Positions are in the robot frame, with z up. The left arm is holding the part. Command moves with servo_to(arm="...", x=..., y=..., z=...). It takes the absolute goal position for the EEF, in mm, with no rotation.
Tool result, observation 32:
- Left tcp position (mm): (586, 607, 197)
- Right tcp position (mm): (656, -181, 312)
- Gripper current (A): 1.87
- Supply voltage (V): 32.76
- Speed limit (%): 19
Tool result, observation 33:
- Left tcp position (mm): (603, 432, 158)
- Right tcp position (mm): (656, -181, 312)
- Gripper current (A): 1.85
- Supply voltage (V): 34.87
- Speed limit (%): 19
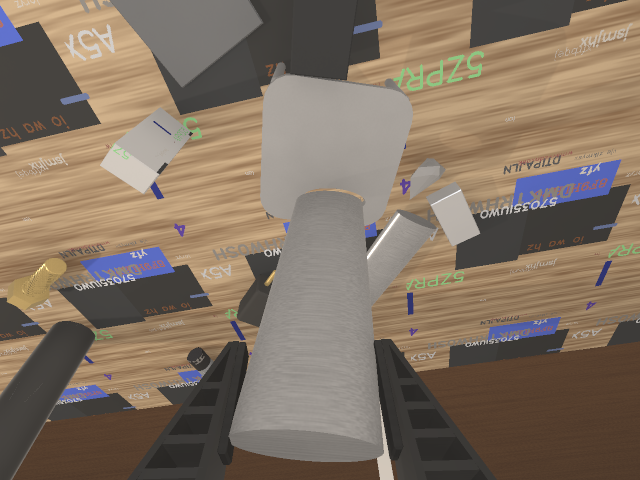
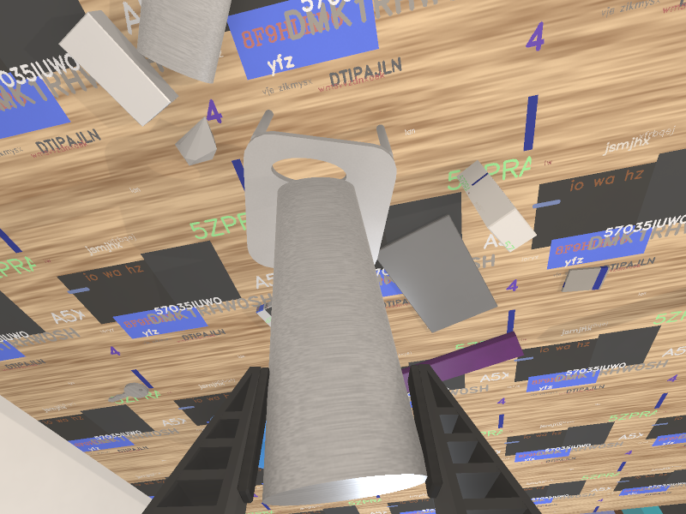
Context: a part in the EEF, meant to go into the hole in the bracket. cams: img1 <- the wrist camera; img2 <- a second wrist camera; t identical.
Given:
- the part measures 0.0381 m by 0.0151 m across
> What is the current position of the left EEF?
(603, 432, 158)
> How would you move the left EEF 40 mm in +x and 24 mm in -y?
servo_to(arm="left", x=643, y=408, z=158)
